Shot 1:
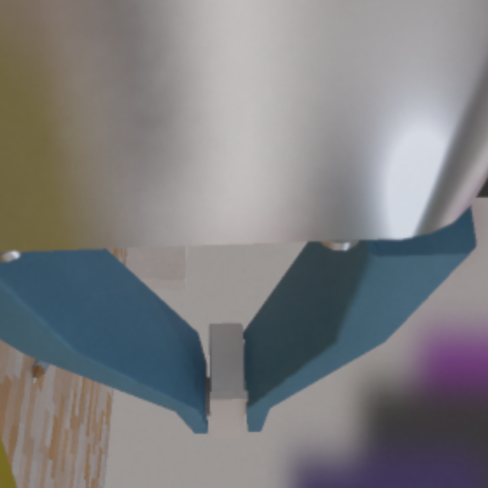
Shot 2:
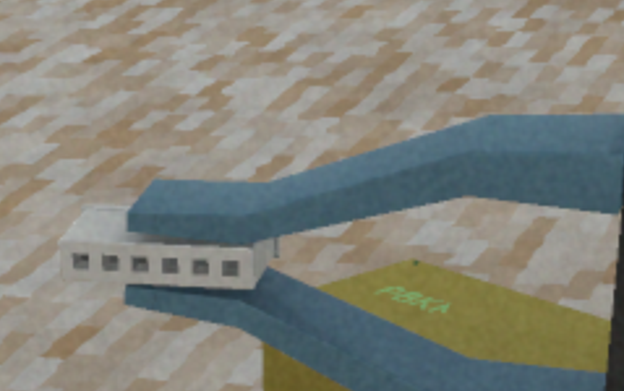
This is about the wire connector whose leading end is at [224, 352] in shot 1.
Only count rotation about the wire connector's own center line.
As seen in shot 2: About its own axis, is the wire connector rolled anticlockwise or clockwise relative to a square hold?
anticlockwise

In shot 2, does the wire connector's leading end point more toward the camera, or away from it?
toward
